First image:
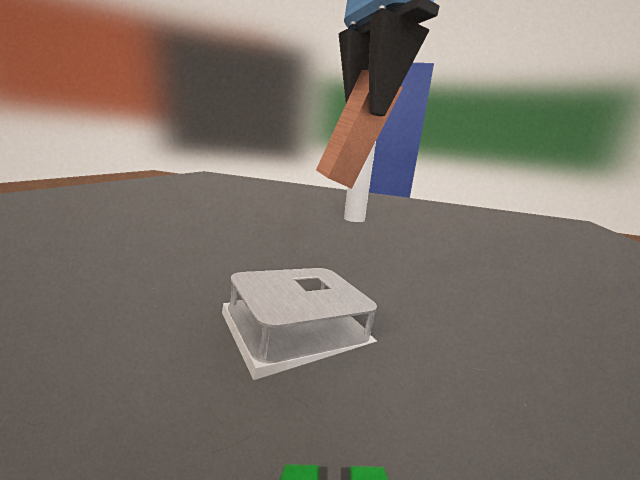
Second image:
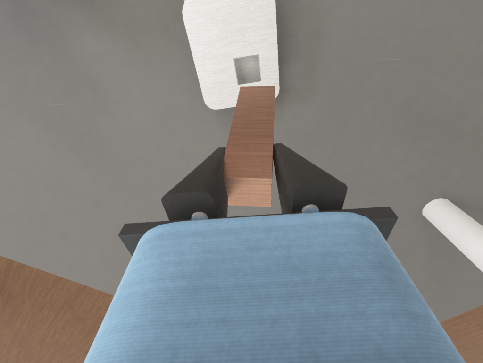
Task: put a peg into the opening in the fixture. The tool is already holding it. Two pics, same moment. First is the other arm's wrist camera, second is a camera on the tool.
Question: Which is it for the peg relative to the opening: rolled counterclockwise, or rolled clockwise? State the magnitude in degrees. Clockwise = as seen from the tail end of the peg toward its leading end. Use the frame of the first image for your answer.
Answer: clockwise, 4 degrees

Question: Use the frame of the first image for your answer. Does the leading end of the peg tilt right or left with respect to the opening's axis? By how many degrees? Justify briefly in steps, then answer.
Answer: Leading end at (333, 179)
50 mm back along its center line: (363, 118)
If it were straight, that would be at (345, 112)
The difference has a component of 18.7 px right
At about 1.34 px/mm, that's 18.7 / 1.34 = 14.0 mm
Its tail end leans asin(14.0 / 50) = 16° that way, so its leading end points left
=> left, 16 degrees

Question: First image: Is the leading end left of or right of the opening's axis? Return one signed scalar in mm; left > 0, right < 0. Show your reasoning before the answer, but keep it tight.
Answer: Leading end at (333, 179), opening at (312, 283)
Gap along the axis ≈ 87.6 mm
Pushed straight in, it lands at (315, 280)
Its miss has a component of 2.9 px right
Scale that way ≈ 1.17 px/mm
Offset = 2.9 / 1.17 = 2.5 mm
=> -2.5

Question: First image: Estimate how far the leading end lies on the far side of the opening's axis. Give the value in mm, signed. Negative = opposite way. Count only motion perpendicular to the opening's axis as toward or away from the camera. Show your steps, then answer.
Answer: Leading end at (333, 179), opening at (312, 283)
Gap along the axis ≈ 87.6 mm
Pushed straight in, it lands at (315, 280)
Its miss has a component of 3.0 px away from the camera
Scale that way ≈ 0.46 px/mm
Offset = 3.0 / 0.46 = 6.5 mm
=> 6.5
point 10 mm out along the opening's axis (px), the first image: (314, 272)
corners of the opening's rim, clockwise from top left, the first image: (293, 278), (317, 276), (332, 288), (306, 290)
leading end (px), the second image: (258, 102)
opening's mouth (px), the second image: (248, 70)
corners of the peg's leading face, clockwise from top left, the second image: (240, 86), (275, 85), (274, 116), (243, 116)
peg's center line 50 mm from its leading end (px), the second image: (252, 151)
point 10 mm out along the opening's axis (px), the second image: (248, 72)
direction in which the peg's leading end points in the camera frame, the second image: [0.11, -0.78, 0.62]
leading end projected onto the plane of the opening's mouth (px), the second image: (252, 75)

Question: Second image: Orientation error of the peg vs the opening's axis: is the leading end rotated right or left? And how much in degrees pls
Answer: right, 7 degrees

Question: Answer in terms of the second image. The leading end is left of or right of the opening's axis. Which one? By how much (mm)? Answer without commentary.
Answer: right, 4.8 mm

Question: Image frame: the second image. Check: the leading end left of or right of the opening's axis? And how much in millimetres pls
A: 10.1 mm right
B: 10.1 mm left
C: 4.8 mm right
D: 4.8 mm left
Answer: C
